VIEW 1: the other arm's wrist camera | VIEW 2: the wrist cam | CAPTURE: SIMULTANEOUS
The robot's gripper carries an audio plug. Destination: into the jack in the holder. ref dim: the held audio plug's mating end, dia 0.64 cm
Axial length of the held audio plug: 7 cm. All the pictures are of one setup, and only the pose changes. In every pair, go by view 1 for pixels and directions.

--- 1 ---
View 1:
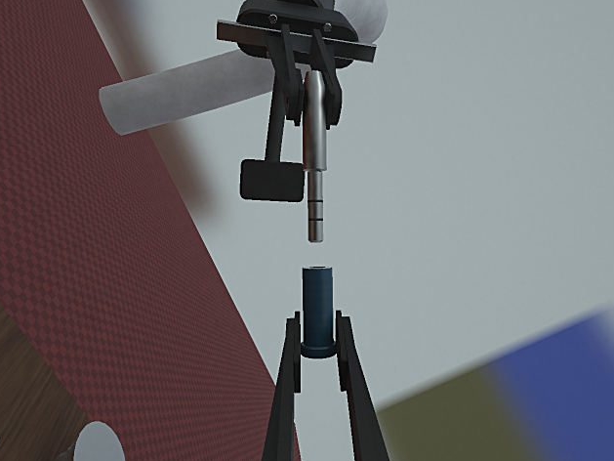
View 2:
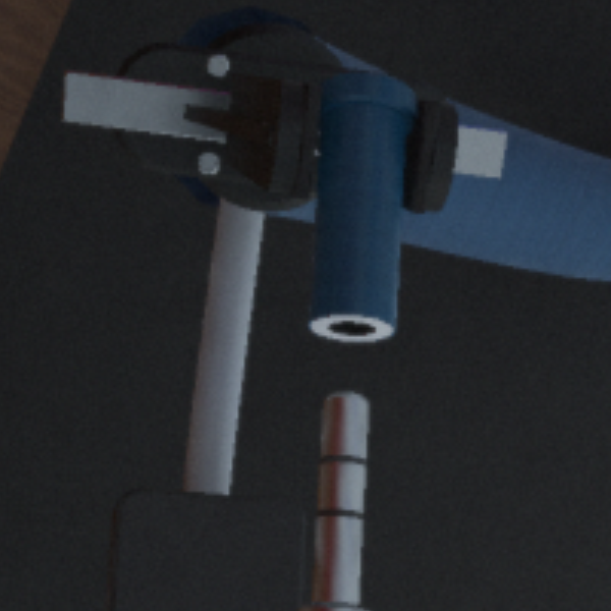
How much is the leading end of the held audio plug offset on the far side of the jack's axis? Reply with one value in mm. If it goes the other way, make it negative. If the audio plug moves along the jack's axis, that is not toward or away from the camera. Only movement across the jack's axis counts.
1
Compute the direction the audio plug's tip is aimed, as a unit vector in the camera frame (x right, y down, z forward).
[0.01, 1.00, 0.00]

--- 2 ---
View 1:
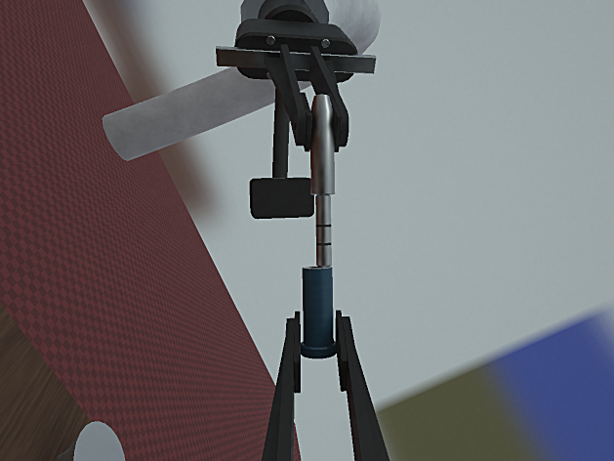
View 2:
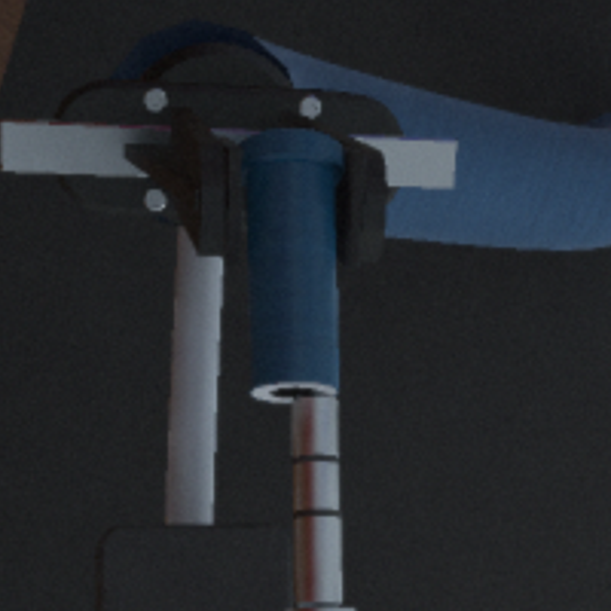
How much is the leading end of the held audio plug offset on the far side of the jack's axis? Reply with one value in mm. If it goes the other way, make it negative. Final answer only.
0
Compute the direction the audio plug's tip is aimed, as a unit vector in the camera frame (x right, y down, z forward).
[0.02, 1.00, -0.01]

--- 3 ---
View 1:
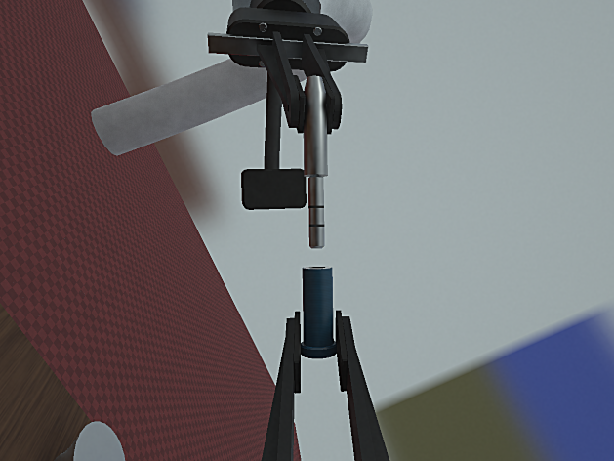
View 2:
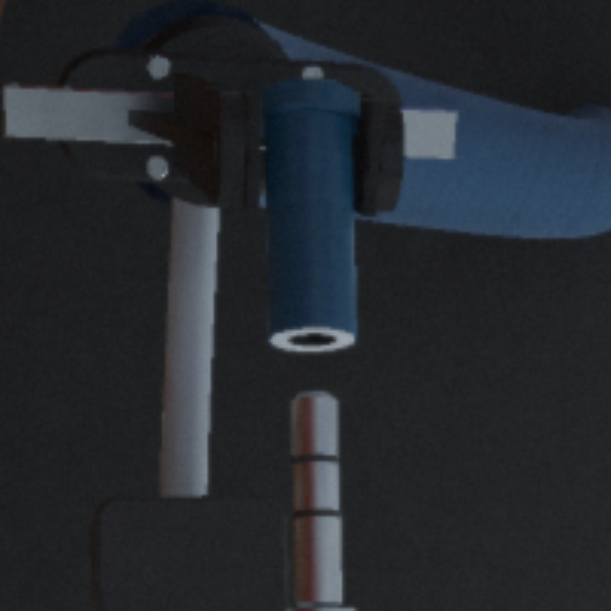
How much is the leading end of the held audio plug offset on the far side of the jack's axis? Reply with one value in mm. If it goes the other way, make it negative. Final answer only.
0
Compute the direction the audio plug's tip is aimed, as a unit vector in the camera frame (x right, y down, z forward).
[0.02, 1.00, -0.01]

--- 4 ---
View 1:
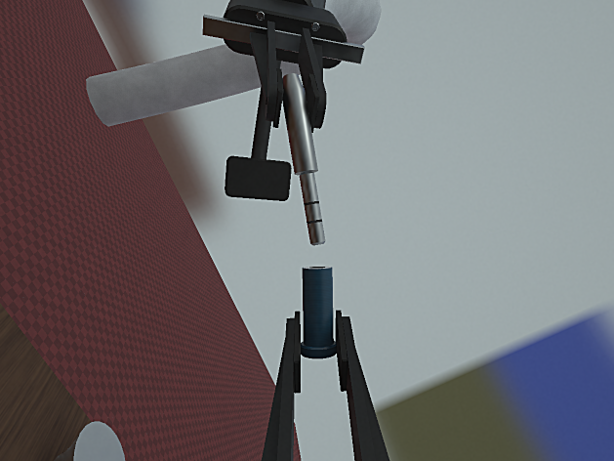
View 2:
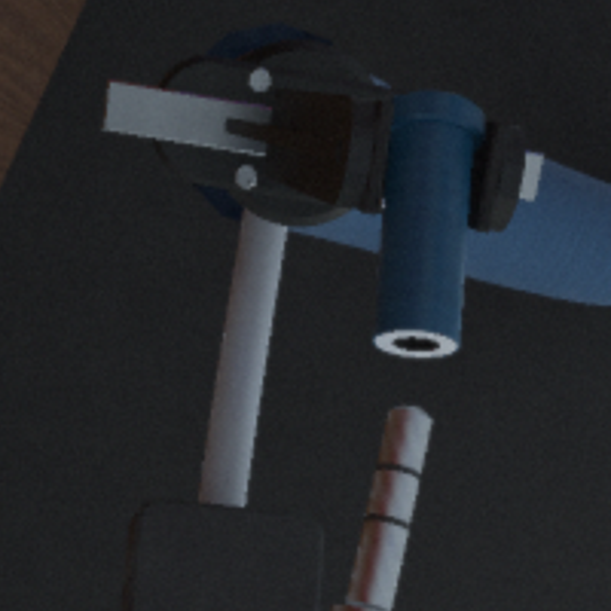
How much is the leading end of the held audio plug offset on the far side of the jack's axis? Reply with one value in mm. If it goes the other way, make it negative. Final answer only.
-2
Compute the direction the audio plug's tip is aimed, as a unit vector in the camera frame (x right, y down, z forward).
[0.16, 0.99, -0.02]

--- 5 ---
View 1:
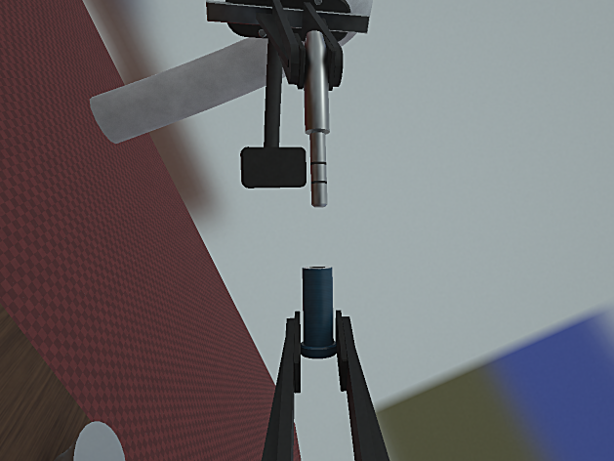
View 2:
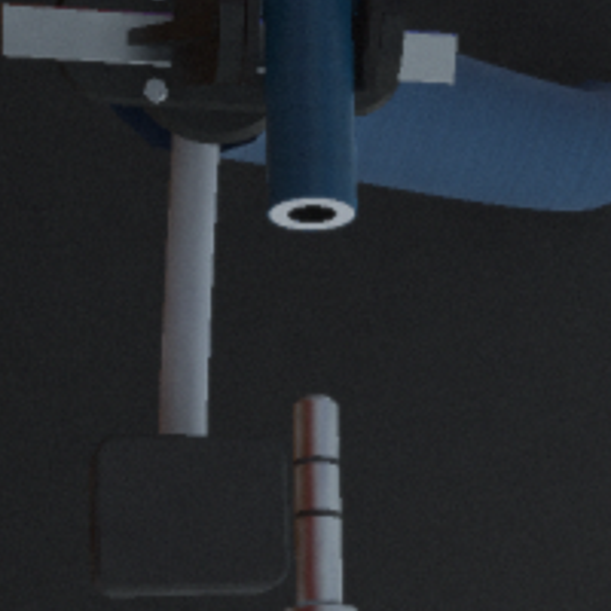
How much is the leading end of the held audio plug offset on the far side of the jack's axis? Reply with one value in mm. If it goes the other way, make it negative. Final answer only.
-8
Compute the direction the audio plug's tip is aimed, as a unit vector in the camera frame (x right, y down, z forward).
[0.03, 1.00, -0.07]

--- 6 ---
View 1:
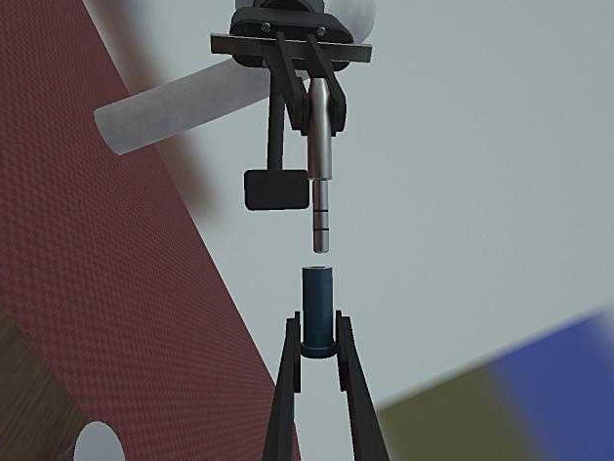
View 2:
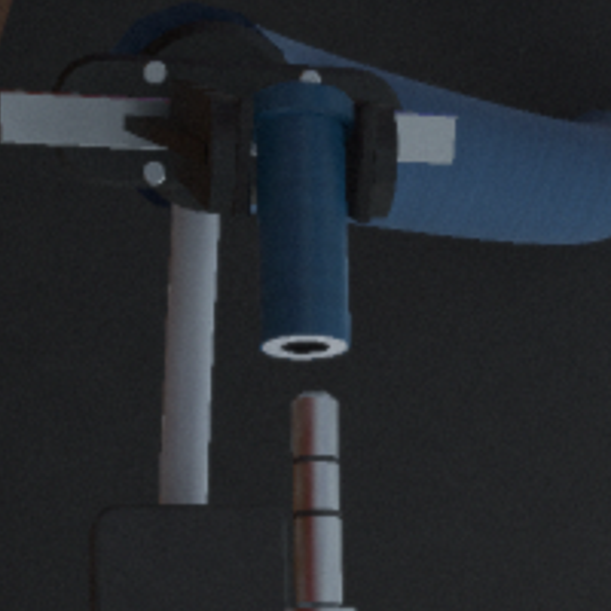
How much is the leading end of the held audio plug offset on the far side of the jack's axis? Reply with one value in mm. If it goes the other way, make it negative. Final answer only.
-3
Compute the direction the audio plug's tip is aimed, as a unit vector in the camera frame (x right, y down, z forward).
[0.02, 1.00, -0.02]
